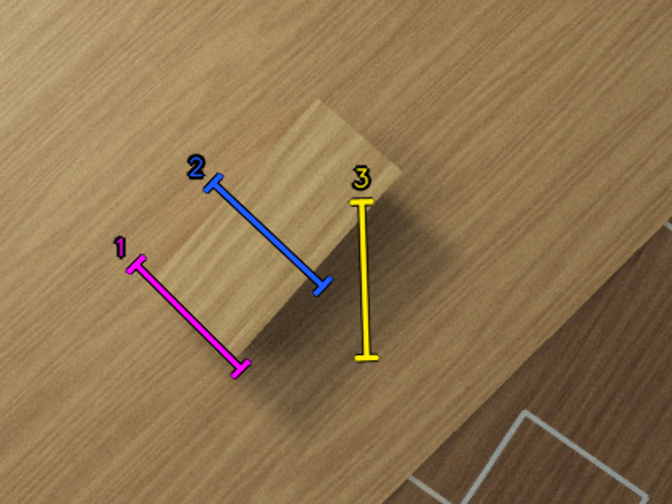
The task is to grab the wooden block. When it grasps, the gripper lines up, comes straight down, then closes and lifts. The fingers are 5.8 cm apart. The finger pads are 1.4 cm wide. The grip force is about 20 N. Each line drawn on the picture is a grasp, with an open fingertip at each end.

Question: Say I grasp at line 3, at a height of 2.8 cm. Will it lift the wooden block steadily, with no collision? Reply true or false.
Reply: false
